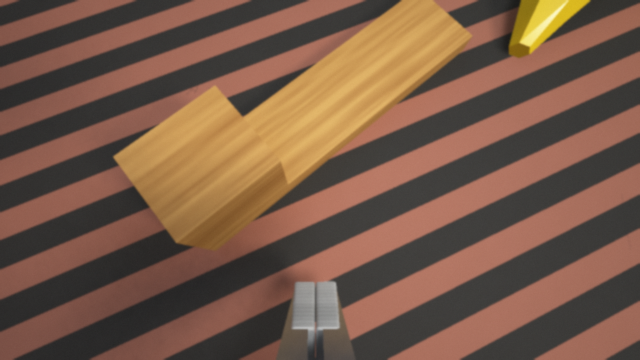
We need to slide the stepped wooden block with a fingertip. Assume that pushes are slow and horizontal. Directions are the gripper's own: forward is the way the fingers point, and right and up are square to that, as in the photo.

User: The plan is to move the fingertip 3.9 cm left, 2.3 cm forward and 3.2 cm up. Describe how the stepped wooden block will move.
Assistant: It slides, and turns clockwise by about 15° (seen from above).

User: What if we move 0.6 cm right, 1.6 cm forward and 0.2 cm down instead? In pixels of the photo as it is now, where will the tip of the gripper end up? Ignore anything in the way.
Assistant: [330, 270]

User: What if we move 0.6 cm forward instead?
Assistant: [315, 285]

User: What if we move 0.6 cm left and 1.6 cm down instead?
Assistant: [299, 334]

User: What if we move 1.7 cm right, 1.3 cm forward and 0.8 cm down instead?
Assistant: [359, 291]
